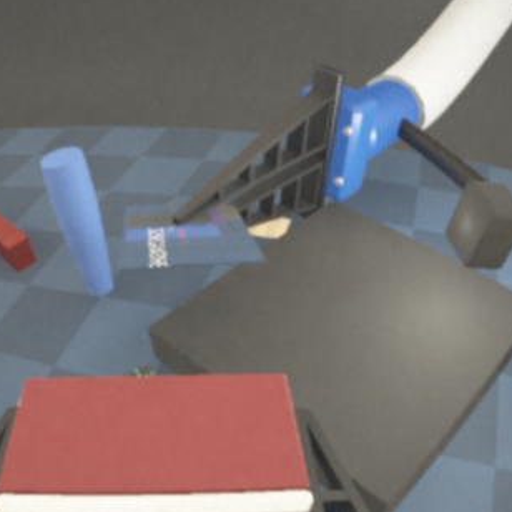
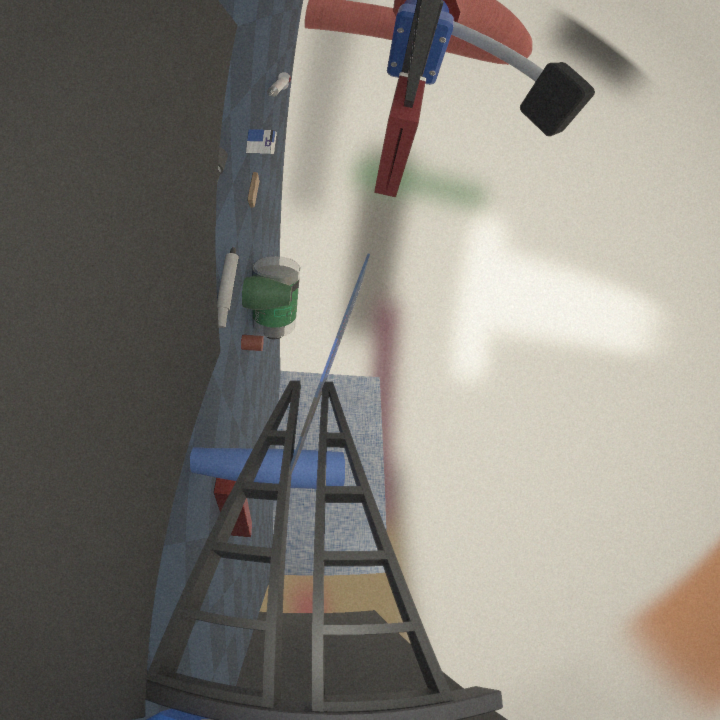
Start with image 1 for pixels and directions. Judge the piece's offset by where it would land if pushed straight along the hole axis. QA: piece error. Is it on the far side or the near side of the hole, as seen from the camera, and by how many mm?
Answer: Far side, 2.7 mm

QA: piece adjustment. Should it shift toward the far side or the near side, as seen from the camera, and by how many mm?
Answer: Near side, 2.7 mm

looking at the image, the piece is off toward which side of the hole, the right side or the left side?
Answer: the right side

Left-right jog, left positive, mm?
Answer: 11.4 mm

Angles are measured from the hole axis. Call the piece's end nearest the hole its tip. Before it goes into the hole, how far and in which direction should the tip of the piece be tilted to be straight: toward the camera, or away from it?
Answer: 9° away from the camera

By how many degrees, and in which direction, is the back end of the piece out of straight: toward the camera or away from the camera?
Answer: 9°, away from the camera

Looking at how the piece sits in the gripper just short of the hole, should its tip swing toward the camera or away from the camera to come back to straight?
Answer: Its tip should swing 9° away from the camera.

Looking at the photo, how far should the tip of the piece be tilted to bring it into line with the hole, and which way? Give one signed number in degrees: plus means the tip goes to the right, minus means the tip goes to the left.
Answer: -4°
